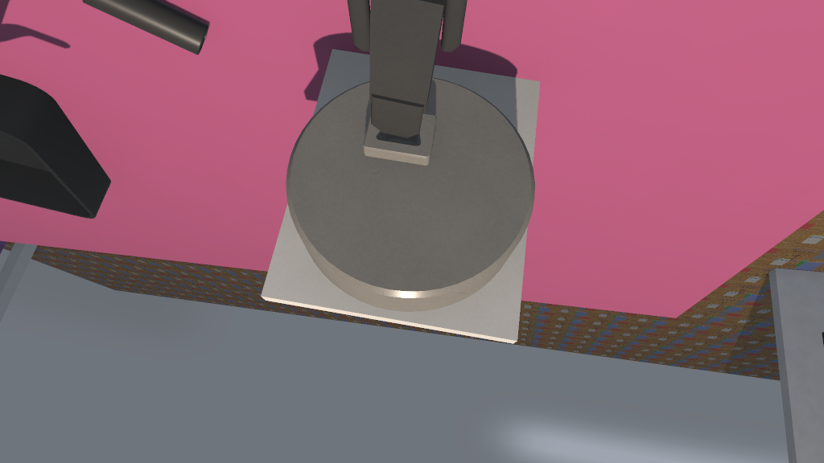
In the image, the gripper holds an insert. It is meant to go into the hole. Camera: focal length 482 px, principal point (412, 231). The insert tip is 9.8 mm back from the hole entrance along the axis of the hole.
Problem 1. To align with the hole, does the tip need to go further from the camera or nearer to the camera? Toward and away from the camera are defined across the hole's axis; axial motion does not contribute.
Further
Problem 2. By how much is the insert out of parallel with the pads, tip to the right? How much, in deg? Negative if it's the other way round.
-4.4
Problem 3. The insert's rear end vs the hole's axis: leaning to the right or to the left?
Right
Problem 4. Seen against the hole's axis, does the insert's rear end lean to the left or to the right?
Right
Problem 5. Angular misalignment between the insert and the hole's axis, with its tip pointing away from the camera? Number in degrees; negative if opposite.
-3.4
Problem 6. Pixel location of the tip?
(396, 128)
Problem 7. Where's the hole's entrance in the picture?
(400, 130)
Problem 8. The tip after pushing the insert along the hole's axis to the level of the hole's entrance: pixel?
(396, 149)
